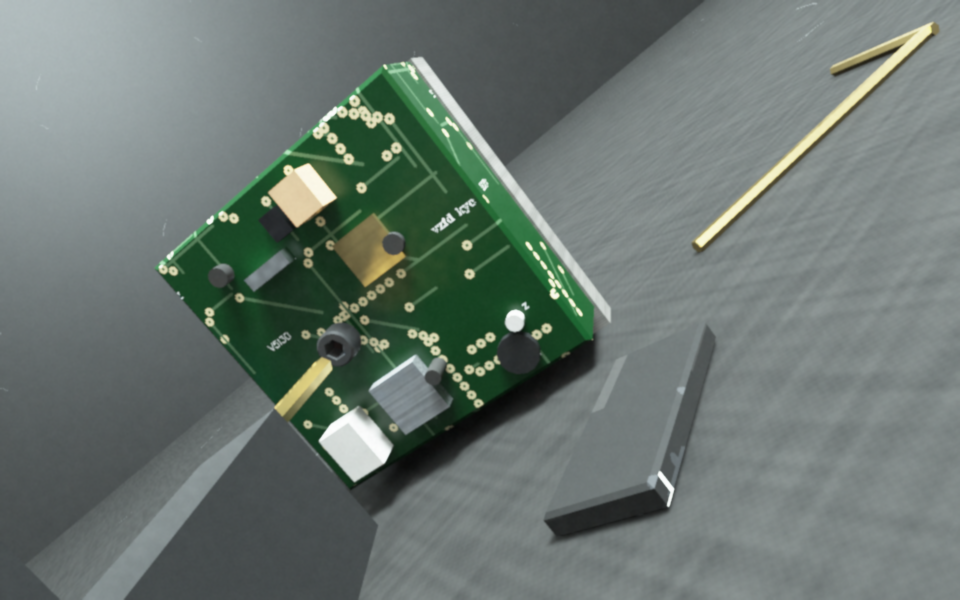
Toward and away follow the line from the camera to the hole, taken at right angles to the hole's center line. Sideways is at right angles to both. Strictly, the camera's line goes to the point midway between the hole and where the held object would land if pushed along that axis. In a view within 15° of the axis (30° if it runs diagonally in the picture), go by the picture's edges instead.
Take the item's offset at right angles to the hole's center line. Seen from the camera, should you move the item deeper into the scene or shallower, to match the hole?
Deeper
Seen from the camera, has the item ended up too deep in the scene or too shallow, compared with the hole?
Too shallow
